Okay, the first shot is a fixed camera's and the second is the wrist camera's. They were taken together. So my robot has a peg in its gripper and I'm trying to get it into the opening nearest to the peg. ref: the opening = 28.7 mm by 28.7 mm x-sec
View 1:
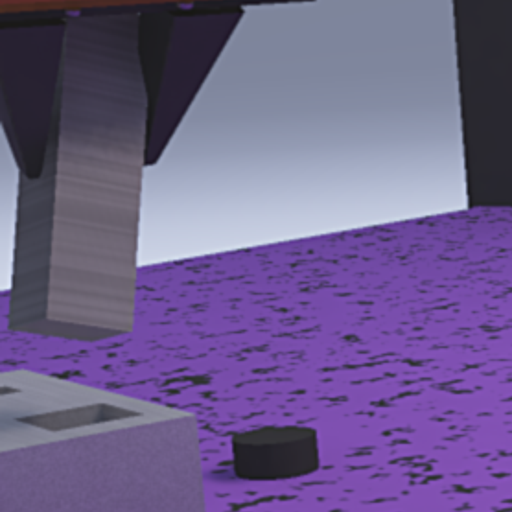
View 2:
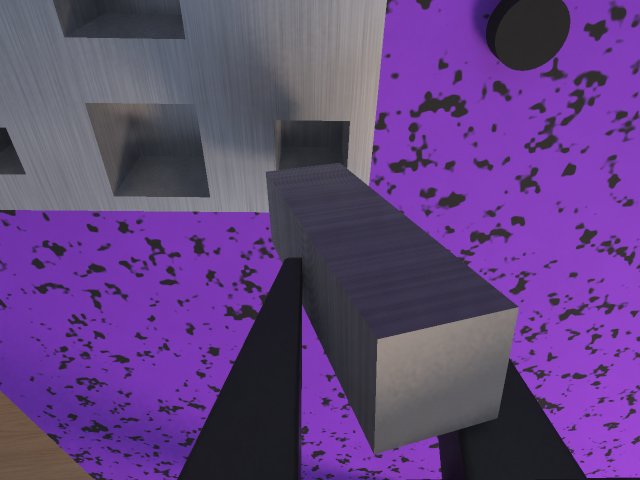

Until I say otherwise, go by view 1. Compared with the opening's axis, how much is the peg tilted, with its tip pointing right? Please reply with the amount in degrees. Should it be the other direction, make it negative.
-9.8
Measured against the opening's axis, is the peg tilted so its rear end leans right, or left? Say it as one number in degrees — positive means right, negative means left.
9.8
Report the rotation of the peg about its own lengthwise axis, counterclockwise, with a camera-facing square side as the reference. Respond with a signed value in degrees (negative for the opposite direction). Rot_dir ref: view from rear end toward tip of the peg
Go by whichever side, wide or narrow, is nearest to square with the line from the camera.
24.7
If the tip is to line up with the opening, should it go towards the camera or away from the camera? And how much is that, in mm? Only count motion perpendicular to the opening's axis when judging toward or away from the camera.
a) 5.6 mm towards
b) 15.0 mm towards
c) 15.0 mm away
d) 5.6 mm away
d
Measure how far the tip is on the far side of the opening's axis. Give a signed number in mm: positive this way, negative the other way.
-5.6
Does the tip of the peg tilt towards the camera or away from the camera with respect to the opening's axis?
Towards
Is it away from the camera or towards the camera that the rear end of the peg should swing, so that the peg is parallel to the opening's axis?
Towards
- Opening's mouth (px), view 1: [78, 416]
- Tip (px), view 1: [69, 330]
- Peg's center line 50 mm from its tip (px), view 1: [81, 161]
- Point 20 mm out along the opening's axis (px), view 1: [71, 349]
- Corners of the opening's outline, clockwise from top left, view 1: [12, 419], [102, 402], [145, 414], [53, 431]
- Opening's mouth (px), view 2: [311, 155]
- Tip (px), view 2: [305, 202]
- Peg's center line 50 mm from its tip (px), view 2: [355, 268]
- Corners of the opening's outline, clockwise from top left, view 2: [273, 120], [350, 121], [346, 186], [276, 186]
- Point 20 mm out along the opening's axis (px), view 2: [311, 181]
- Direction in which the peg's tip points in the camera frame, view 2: [-0.29, -0.41, 0.86]
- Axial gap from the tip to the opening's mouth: 26.3 mm
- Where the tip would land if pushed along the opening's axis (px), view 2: [306, 166]
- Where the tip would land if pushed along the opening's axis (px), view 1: [79, 420]
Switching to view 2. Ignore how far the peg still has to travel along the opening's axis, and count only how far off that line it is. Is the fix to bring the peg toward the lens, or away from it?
Toward the lens, 5.2 mm.
